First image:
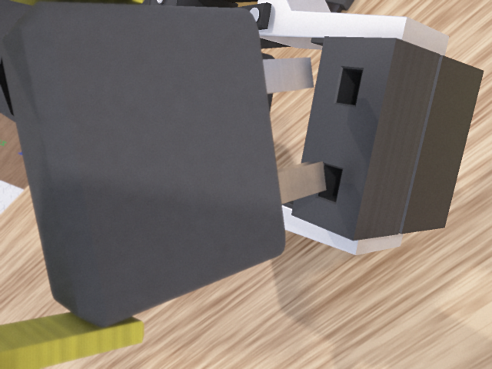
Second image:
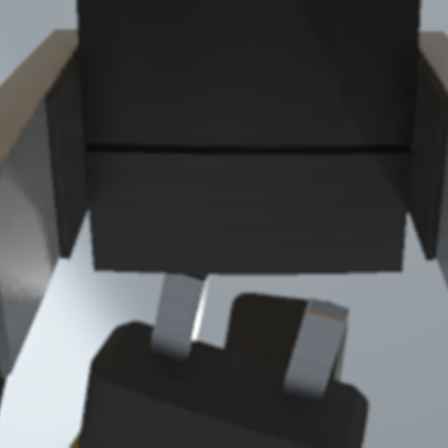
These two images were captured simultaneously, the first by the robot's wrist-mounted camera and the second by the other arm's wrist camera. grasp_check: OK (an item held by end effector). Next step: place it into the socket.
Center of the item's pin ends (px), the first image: (313, 125)
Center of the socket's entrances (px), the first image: (338, 135)
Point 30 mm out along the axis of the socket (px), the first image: (236, 125)
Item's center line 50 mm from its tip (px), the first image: (88, 166)
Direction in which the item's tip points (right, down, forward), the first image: [0.77, -0.20, 0.61]
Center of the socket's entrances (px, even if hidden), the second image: (248, 242)
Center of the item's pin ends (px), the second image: (258, 288)
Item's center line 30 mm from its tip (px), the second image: (221, 428)
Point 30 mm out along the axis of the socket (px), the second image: (248, 393)
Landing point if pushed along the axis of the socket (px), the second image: (258, 247)
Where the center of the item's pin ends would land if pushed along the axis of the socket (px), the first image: (334, 127)
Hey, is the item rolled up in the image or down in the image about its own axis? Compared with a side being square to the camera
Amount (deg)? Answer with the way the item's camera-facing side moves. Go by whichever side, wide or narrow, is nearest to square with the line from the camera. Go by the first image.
Down, 4°
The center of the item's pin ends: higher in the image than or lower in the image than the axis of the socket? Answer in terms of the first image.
Higher
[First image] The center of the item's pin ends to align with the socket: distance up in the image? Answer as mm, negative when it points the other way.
-1.7
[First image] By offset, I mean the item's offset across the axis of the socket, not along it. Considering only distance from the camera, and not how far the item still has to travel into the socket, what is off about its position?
It is too far from the camera
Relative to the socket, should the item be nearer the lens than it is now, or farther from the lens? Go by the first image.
Nearer
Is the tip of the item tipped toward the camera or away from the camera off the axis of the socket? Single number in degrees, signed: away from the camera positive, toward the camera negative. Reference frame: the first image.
-1
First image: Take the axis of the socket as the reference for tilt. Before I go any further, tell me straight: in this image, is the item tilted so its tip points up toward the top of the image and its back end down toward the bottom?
Yes
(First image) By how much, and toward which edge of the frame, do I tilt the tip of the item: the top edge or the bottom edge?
12° toward the bottom edge
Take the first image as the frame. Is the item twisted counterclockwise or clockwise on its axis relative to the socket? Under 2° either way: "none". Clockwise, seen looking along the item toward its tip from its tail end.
Counterclockwise
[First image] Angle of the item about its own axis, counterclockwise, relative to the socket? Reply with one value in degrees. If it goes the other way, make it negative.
13
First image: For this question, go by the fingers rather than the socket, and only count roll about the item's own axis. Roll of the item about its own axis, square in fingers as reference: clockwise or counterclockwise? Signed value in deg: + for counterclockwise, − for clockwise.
-1
